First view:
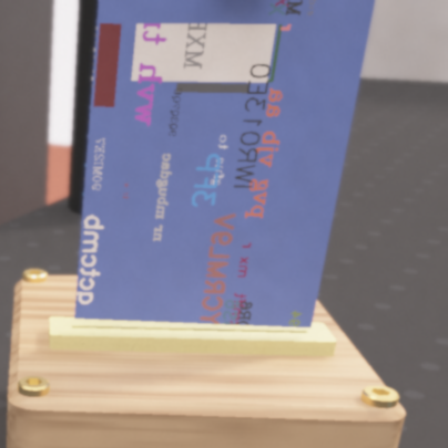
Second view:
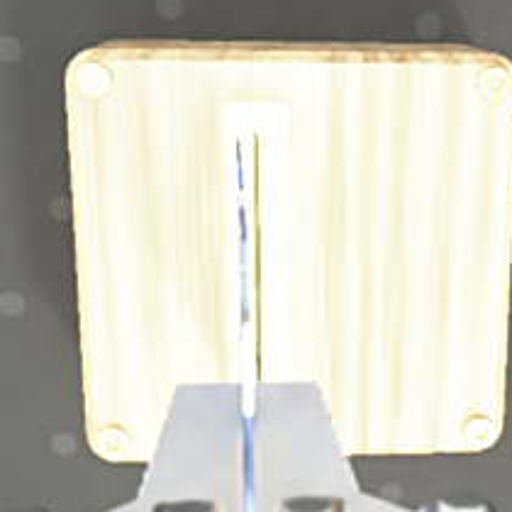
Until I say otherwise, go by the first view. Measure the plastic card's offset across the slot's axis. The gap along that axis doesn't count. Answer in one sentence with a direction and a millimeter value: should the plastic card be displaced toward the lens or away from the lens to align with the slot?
It should be displaced 3 mm away from the lens.
